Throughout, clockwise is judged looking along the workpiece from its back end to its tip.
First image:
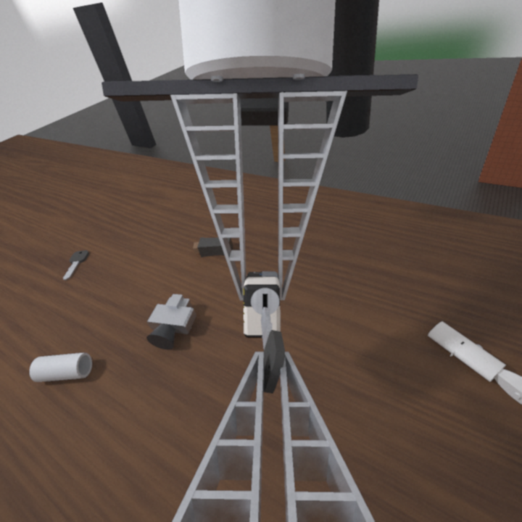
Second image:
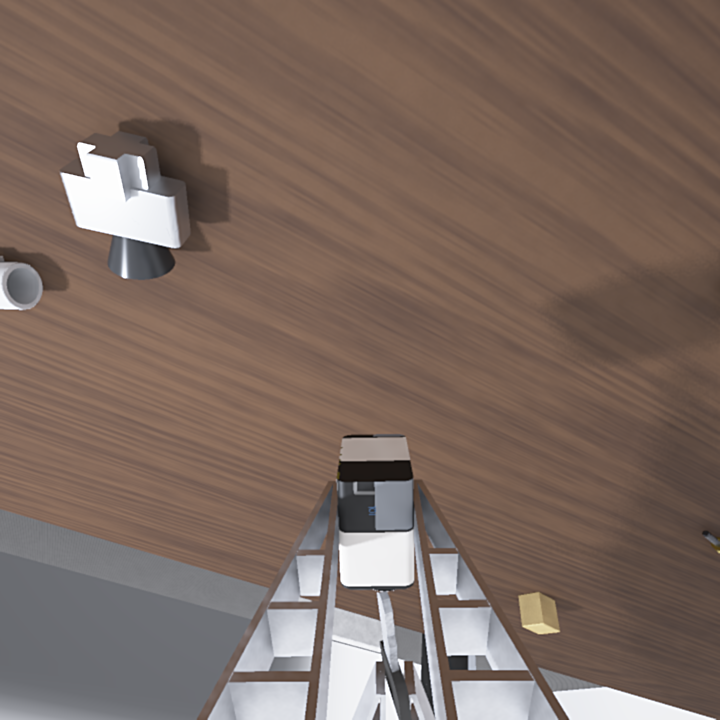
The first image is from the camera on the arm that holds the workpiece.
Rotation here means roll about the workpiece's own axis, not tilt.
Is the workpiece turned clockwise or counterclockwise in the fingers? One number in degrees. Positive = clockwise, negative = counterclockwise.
16
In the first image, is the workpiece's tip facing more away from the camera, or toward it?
Away
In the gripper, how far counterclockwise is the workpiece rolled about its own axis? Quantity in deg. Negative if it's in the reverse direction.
-16
